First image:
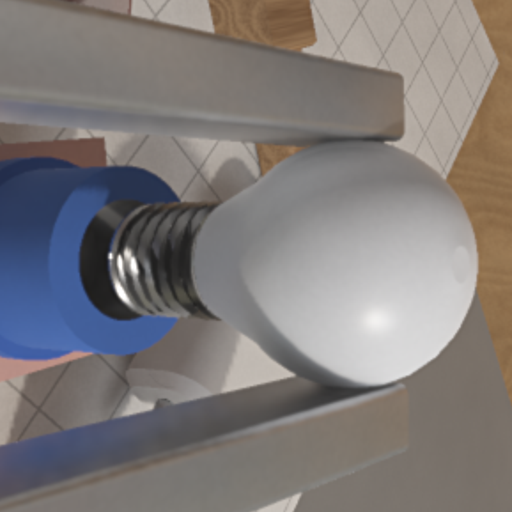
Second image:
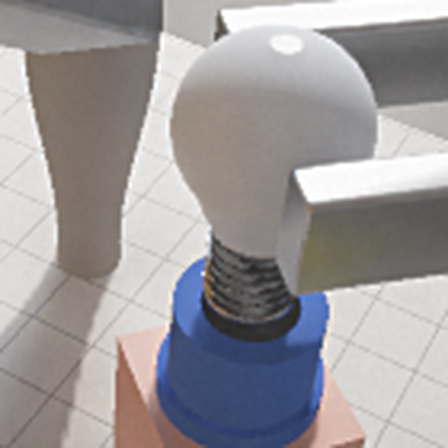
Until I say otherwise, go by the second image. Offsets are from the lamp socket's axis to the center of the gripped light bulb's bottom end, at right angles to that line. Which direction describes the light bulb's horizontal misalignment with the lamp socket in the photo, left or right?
Left
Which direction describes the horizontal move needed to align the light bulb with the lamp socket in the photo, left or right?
Right
